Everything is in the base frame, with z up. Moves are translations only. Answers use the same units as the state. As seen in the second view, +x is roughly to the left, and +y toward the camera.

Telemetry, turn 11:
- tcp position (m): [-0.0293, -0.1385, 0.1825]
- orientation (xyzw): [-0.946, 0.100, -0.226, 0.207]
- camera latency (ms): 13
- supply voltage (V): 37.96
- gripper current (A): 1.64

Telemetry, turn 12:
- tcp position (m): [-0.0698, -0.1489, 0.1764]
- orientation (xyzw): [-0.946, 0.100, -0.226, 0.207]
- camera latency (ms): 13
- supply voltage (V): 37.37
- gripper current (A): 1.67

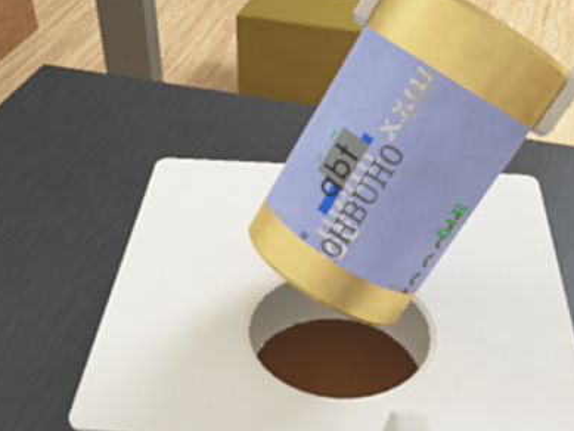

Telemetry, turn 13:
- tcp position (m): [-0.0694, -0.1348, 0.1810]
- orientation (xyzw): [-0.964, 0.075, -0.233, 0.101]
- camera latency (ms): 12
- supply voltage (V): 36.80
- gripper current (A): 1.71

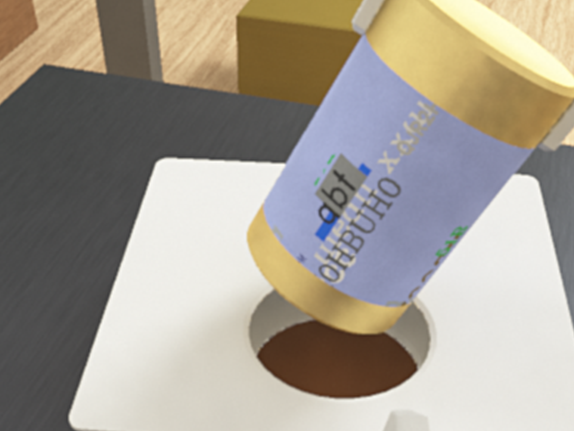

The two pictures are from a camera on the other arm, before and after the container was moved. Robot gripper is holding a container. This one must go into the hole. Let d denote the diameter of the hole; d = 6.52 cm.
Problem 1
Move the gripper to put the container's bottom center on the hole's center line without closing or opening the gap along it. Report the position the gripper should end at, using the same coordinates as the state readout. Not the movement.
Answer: [-0.0772, -0.1261, 0.1810]
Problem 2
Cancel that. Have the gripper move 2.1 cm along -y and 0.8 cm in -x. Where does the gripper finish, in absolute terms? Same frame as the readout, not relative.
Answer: [-0.0774, -0.1558, 0.1810]
